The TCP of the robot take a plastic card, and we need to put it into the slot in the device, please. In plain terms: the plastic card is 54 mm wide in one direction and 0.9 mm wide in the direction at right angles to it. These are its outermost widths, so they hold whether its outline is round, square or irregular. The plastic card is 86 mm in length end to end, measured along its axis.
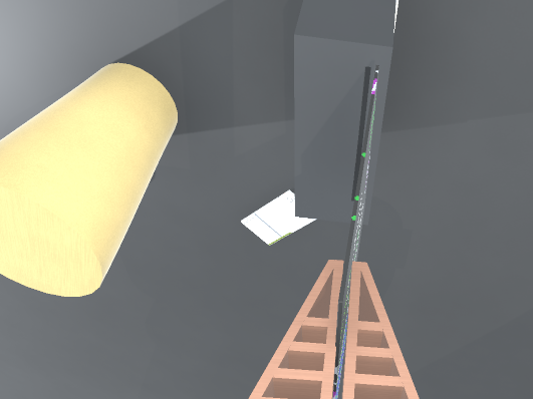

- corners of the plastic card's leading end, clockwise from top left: [375, 69], [378, 69], [365, 203], [362, 203]
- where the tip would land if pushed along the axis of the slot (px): [371, 127]
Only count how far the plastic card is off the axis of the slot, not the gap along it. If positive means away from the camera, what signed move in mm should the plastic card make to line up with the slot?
+6 mm
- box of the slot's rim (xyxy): [351, 67, 371, 200]
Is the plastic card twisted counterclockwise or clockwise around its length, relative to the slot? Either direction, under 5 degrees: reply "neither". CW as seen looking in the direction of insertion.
neither
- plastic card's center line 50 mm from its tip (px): [352, 258]
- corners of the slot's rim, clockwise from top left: [364, 67], [371, 68], [356, 200], [351, 200]
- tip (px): [369, 143]
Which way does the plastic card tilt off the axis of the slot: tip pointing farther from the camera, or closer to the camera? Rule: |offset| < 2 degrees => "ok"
ok
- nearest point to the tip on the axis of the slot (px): [358, 157]
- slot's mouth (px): [360, 141]
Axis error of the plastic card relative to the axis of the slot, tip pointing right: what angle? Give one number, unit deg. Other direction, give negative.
+2
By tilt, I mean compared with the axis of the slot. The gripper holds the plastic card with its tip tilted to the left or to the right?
The tip is tilted to the right.
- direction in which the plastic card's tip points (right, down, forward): [0.09, -0.77, 0.63]
